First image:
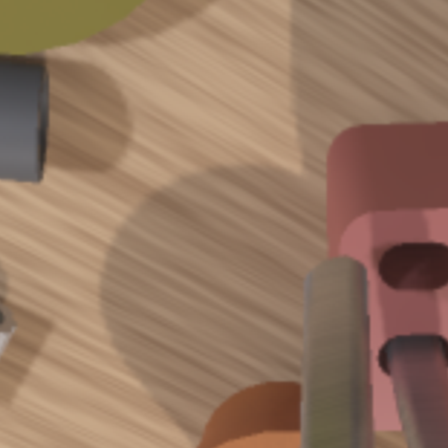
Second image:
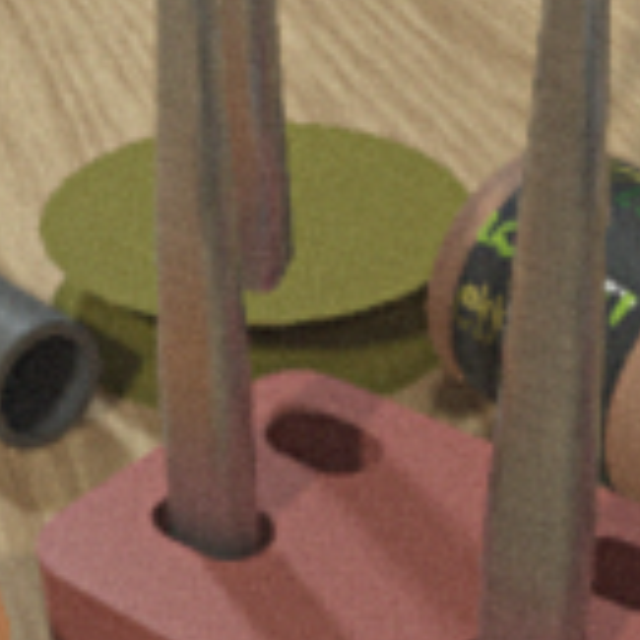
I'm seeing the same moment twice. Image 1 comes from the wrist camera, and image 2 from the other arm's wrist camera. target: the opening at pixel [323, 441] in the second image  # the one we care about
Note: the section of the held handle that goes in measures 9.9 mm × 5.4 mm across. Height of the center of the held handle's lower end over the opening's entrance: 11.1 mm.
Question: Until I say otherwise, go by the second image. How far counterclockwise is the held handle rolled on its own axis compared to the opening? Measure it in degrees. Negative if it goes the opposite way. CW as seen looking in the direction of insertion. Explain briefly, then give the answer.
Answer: Across its leading end, its midline runs from [228, 280] to [278, 287]
Matched to the opening, that would run from [232, 277] to [274, 291]
So it's rolled about 16° counterclockwise
Answer: +16
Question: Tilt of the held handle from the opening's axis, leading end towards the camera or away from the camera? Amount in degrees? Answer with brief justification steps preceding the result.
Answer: If it were straight, the held handle would be seen about 60° from end-on
It's seen about 63° from end-on
Its tail end leans 63 - 60 = 3° away from the camera, so its leading end points towards the camera
Answer: Towards, 3 degrees
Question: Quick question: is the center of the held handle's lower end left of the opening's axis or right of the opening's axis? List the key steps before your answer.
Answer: Leading end at [253, 284], opening at [323, 441]
Gap along the axis ≈ 11.1 mm
Pushed straight in, it lands at [256, 370]
Its miss has a component of 65.1 px left
Scale that way ≈ 9.24 px/mm
Offset = 65.1 / 9.24 = 7.0 mm
Answer: Left
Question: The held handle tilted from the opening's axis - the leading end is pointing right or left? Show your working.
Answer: Leading end at [253, 284]
20 mm back along its center line: [239, 112]
If it were straight, that would be at [247, 115]
The difference has a component of 9.0 px left
At about 9.7 px/mm, that's 9.0 / 9.7 = 0.9 mm
Its tail end leans asin(0.9 / 20) = 3° that way, so its leading end points right
Answer: Right
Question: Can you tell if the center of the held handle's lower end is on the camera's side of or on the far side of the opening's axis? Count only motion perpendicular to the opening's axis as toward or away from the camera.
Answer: Far side
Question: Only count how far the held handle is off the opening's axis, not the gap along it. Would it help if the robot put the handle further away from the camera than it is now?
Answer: No
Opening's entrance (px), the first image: [418, 266]
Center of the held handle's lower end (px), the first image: [336, 266]
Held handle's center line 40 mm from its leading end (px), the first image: [336, 401]
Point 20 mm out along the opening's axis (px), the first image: [432, 325]
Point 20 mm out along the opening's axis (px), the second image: [321, 275]
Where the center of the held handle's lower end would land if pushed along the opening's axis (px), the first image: [332, 235]
